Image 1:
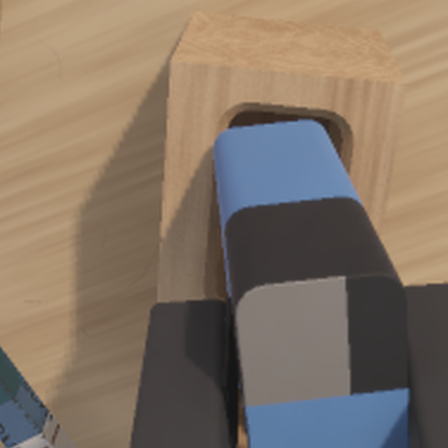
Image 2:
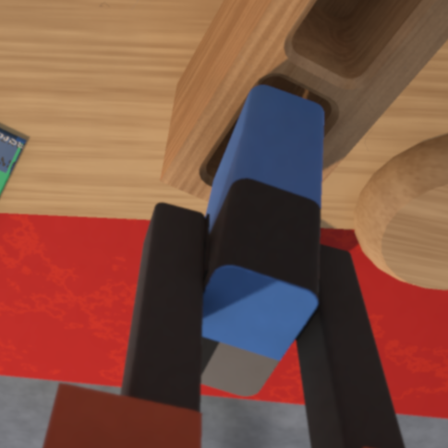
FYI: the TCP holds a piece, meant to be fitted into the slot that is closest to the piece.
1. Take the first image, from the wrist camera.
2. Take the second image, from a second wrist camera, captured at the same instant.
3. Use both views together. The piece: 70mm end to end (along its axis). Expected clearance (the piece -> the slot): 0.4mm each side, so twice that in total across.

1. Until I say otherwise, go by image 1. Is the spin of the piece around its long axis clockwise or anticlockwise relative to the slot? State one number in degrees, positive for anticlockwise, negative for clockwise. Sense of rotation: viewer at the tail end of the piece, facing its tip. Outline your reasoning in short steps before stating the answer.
Across its tip, its midline runs from (221, 230) to (331, 218)
Matched to the slot, that would run from (221, 220) to (331, 227)
So it's rolled about 10° anticlockwise
=> 10
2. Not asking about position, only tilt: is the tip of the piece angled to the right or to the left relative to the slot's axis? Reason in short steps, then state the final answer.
Tip at (276, 224)
50 mm back along its center line: (309, 345)
If it were straight, that would be at (276, 342)
The difference has a component of 32.9 px to the right
At about 6.7 px/mm, that's 32.9 / 6.7 = 4.9 mm
Its tail end leans asin(4.9 / 50) = 6° that way, so its tip points to the left
=> left
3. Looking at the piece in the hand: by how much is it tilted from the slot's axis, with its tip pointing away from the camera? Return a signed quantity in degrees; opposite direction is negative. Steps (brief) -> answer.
Tip at (276, 224)
50 mm back along its center line: (309, 345)
If it were straight, that would be at (276, 342)
The difference has a component of 4.5 px further from the camera
At about 5.94 px/mm, that's 4.5 / 5.94 = 0.8 mm
Its tail end leans asin(0.8 / 50) = 1° that way, so its tip points nearer to the camera
=> -1
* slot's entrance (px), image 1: (275, 218)
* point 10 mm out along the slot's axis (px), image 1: (275, 236)
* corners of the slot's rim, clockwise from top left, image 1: (228, 110), (346, 122), (319, 315), (211, 305)
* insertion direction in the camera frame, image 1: [0.03, -0.45, 0.89]
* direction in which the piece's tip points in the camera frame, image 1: [-0.07, -0.46, 0.88]
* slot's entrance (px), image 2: (265, 144)
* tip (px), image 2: (265, 151)
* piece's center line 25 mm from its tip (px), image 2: (257, 205)
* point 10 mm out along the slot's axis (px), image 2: (265, 166)
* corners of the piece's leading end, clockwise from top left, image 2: (254, 80), (329, 107), (275, 211), (209, 189)
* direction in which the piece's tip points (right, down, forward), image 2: [0.15, -0.68, 0.71]
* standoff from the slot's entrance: 3.2 mm
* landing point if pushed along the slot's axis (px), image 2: (265, 144)
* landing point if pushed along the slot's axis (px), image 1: (276, 218)
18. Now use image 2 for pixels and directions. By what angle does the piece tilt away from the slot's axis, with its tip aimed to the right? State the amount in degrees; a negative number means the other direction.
5
